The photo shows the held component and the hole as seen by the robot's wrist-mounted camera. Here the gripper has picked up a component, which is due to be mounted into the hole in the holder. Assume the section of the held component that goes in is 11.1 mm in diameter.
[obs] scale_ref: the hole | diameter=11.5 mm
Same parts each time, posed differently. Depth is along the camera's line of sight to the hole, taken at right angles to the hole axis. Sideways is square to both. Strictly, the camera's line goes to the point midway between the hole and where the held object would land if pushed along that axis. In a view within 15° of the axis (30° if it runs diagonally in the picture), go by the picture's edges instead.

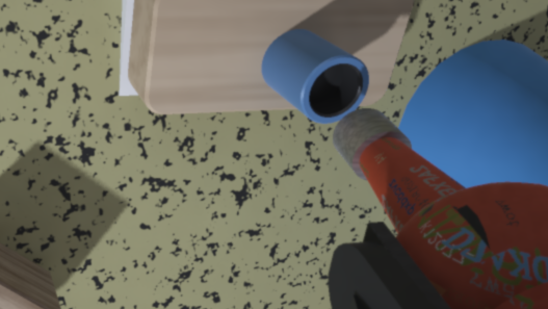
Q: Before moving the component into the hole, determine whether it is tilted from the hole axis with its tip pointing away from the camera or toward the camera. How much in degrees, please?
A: away, 5°
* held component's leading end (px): [358, 131]

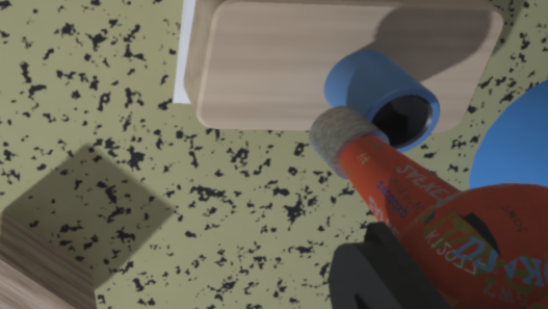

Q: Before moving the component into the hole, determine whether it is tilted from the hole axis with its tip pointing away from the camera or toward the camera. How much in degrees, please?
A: toward, 7°
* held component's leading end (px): [333, 129]

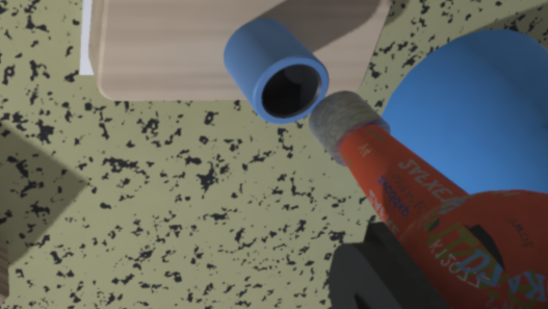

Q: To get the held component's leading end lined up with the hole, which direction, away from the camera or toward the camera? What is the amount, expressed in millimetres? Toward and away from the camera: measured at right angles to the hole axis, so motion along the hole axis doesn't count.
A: toward, 5.3 mm

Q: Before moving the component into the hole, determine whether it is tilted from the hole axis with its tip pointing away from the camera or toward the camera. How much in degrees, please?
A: toward, 7°
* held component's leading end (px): [334, 113]

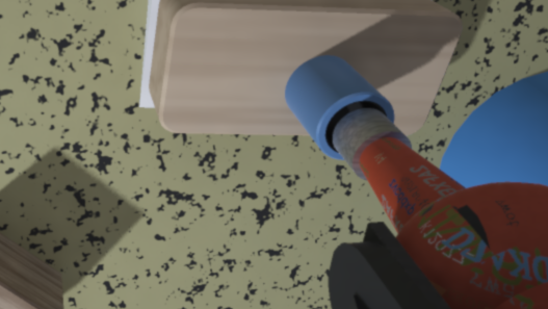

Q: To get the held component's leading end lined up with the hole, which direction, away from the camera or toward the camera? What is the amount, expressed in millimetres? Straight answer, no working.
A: 0.0 mm

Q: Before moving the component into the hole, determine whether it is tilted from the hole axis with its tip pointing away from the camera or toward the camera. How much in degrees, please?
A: 0°
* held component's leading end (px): [358, 131]

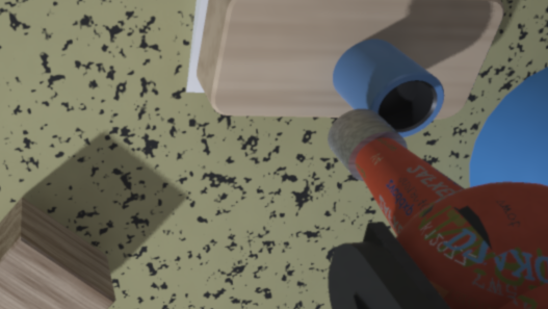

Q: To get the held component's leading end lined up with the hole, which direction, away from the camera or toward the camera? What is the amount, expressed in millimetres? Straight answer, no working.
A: away, 10.5 mm

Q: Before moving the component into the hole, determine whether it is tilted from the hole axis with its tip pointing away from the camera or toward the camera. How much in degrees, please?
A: toward, 1°
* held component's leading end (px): [353, 131]

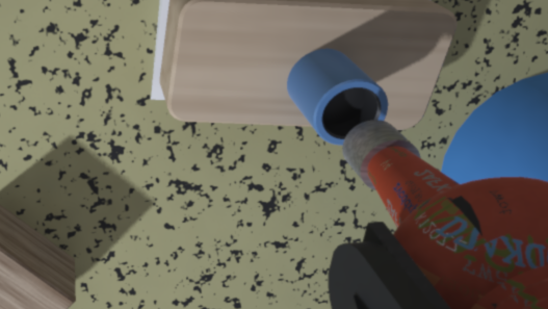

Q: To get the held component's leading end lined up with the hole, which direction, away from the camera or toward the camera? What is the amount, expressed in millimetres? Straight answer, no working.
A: toward, 1.5 mm

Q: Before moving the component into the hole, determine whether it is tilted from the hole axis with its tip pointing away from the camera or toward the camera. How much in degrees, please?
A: away, 3°
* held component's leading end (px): [369, 143]

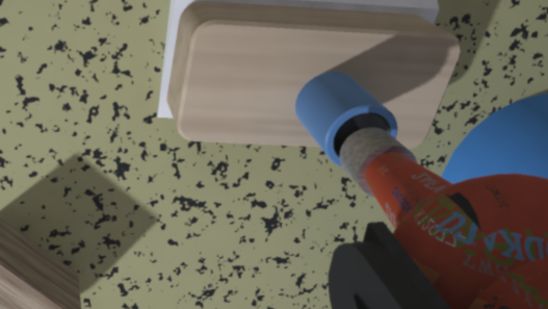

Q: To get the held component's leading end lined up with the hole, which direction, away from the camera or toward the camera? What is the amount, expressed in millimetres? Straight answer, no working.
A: away, 3.7 mm

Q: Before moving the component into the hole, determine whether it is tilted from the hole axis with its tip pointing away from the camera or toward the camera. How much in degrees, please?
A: away, 5°
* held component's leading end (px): [366, 151]

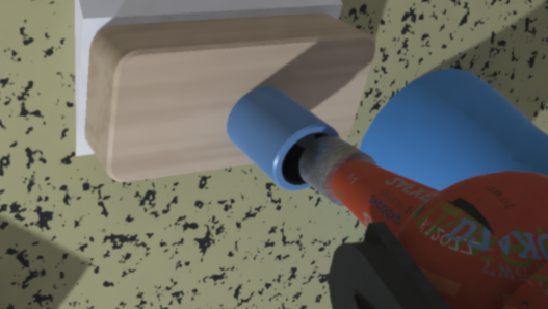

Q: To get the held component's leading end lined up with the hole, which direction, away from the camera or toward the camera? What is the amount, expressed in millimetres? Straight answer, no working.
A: toward, 2.1 mm

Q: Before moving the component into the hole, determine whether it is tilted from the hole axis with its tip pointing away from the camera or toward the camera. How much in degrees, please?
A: away, 10°
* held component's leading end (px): [322, 160]
